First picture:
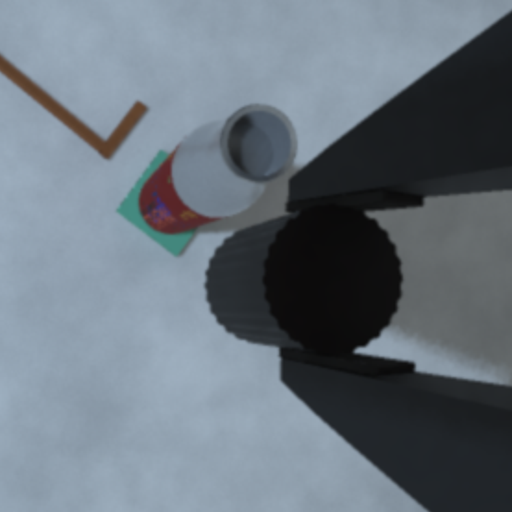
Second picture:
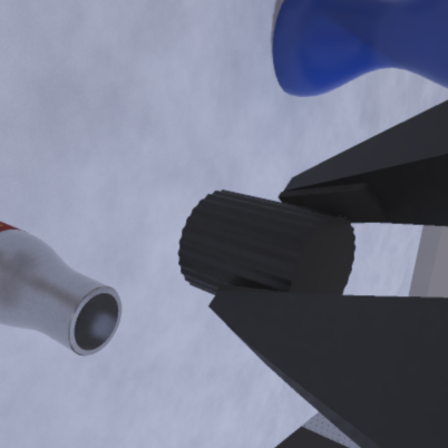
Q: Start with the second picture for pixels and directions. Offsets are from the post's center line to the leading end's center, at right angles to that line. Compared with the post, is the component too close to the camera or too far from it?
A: Too far
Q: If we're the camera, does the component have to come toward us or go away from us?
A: toward us
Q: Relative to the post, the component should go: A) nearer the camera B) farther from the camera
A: A
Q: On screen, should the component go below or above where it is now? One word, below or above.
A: below
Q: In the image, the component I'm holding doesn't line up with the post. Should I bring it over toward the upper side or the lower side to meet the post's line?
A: lower
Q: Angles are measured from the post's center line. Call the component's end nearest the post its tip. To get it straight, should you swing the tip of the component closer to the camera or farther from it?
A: closer
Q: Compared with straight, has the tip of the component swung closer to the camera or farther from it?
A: farther
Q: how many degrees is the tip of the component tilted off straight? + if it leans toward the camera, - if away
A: -6°
